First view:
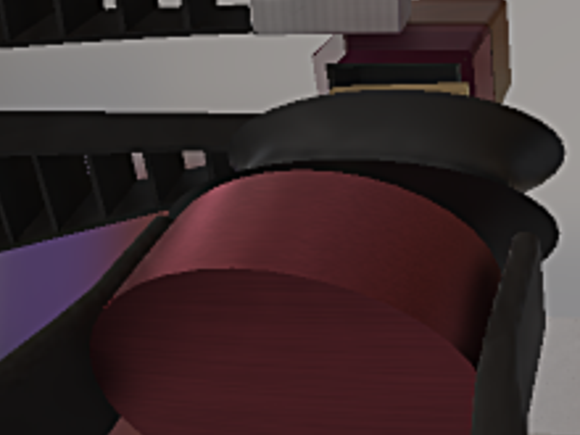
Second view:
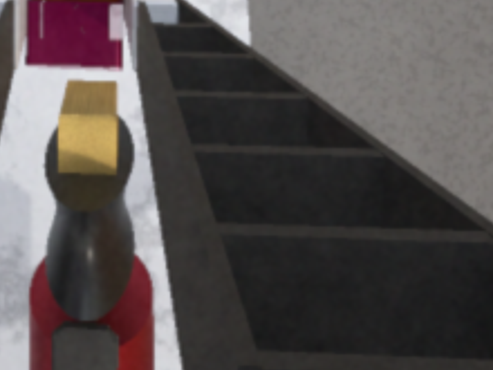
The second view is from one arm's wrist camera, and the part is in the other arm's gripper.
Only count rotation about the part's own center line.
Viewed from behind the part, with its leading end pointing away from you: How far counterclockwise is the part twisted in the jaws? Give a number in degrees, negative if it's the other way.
0
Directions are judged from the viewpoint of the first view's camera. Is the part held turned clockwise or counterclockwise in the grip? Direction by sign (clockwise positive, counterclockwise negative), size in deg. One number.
0
